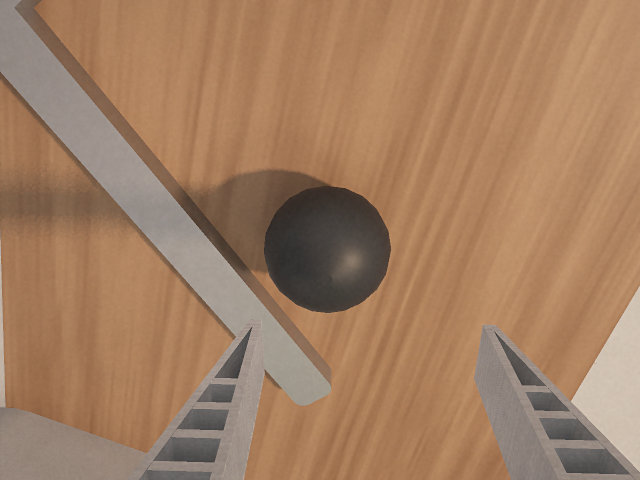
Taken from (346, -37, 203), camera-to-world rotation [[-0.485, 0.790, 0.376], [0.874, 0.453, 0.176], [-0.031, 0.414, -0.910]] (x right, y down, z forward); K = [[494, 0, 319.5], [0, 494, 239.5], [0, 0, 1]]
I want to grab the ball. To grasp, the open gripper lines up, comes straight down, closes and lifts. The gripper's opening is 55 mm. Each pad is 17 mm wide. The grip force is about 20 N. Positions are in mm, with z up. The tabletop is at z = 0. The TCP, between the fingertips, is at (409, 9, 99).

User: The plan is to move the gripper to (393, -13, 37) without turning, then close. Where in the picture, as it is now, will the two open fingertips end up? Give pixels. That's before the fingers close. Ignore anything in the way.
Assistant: (250, 179) and (407, 181)

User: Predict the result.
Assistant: The fingers miss it, and close on air.

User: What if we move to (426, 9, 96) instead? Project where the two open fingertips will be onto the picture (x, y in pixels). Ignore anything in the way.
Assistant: (238, 383) and (437, 388)

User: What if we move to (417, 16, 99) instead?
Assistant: (274, 377) and (483, 382)

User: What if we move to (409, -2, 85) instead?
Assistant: (234, 299) and (431, 303)

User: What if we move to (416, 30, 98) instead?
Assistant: (318, 392) and (521, 397)

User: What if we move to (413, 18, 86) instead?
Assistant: (290, 340) and (482, 344)

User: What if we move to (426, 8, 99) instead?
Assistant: (233, 388) and (438, 393)
